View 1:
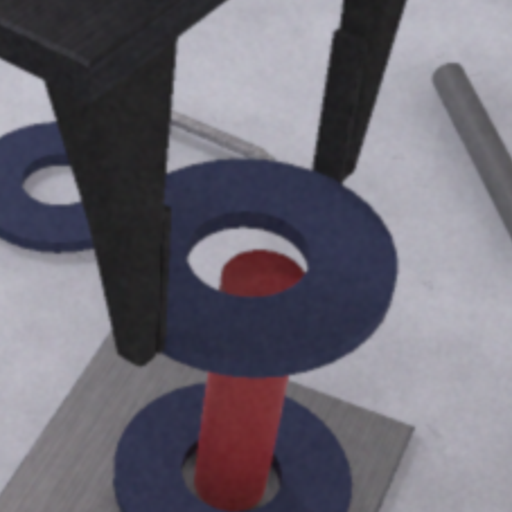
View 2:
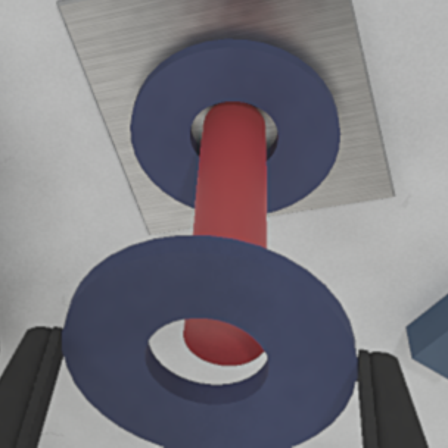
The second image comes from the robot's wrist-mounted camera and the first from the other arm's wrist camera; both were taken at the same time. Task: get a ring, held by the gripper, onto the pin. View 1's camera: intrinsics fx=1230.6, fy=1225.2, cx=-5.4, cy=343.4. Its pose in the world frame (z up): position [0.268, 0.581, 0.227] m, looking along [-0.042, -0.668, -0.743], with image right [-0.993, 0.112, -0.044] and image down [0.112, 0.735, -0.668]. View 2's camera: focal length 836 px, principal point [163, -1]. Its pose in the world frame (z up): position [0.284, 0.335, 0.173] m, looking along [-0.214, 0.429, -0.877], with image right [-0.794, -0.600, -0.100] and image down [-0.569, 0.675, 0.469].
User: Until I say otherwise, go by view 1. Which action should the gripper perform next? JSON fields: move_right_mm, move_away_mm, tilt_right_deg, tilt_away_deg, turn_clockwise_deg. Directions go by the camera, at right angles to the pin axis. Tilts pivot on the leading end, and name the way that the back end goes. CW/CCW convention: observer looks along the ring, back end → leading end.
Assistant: {"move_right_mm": 3.2, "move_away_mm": 1.4, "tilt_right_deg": 2, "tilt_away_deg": 1, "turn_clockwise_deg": 0}
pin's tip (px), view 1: [263, 278]
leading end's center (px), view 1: [246, 269]
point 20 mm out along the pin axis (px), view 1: [278, 193]
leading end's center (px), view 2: [208, 342]
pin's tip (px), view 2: [225, 337]
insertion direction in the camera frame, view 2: [0.10, -0.47, 0.88]
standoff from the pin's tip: 3.0 mm
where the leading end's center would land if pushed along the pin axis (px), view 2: [209, 328]
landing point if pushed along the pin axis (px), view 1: [244, 281]
